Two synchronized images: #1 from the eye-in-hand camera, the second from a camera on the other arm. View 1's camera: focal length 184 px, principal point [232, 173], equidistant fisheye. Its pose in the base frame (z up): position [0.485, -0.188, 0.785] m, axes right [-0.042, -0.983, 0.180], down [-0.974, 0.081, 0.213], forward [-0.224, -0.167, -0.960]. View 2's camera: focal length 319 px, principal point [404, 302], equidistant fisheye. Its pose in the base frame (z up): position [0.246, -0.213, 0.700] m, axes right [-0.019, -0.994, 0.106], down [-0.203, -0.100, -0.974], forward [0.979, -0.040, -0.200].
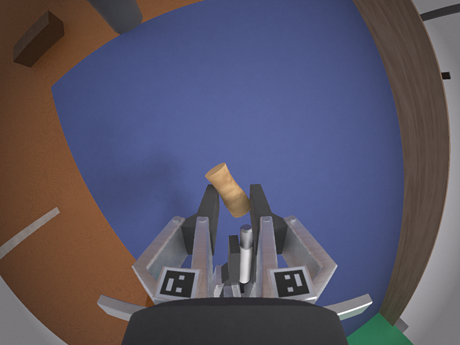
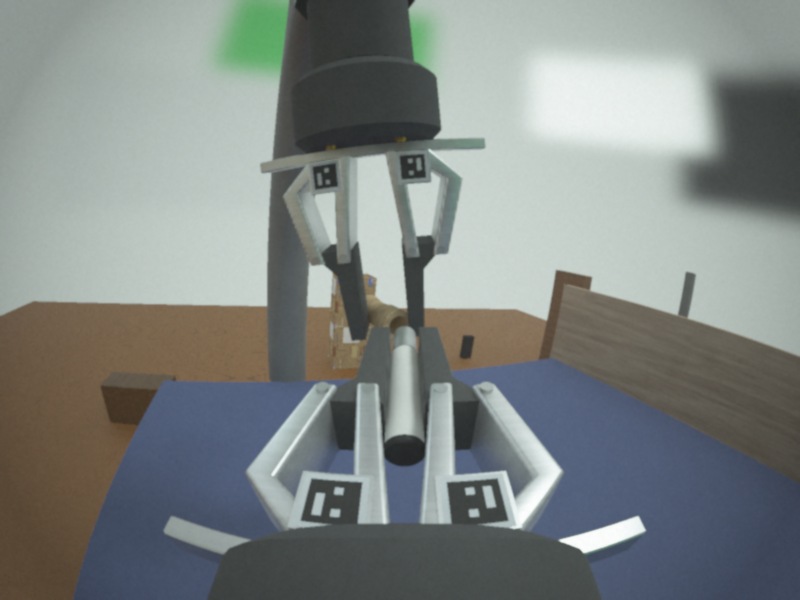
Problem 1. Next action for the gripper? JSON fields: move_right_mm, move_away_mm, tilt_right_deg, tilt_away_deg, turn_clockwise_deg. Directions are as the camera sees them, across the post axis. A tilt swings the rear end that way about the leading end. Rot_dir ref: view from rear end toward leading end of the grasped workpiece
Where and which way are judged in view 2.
{"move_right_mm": 3.7, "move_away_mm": -3.2, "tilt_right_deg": 30, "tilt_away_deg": -6, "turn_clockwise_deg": 0}
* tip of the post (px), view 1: [246, 227]
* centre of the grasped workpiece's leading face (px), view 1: [242, 209]
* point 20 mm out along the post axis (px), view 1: [247, 208]
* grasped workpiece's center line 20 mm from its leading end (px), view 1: [229, 191]
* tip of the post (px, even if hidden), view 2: [404, 334]
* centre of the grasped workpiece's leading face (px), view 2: [398, 325]
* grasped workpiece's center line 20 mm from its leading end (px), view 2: [382, 316]
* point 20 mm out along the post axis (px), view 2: [404, 318]
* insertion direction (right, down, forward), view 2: [0.00, 0.38, -0.93]
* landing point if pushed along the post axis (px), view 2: [397, 339]
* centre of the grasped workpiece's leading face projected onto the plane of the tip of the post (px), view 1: [241, 225]
